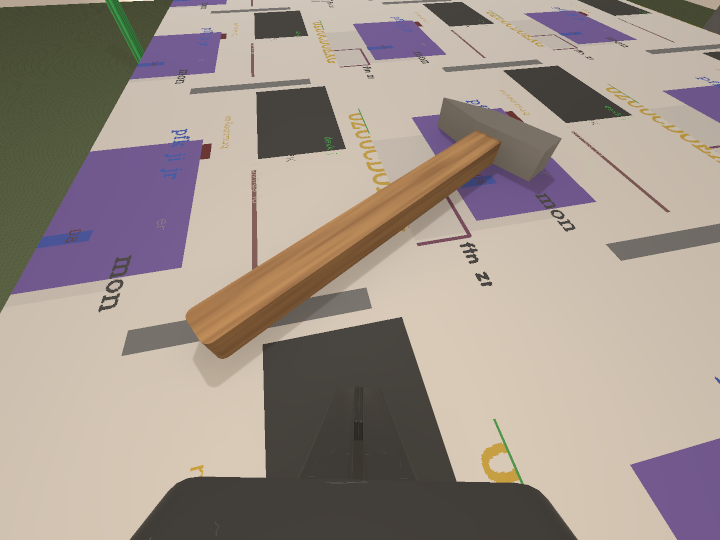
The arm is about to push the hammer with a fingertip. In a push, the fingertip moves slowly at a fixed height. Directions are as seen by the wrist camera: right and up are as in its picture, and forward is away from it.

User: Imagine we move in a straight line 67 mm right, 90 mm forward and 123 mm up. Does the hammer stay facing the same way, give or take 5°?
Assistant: No.
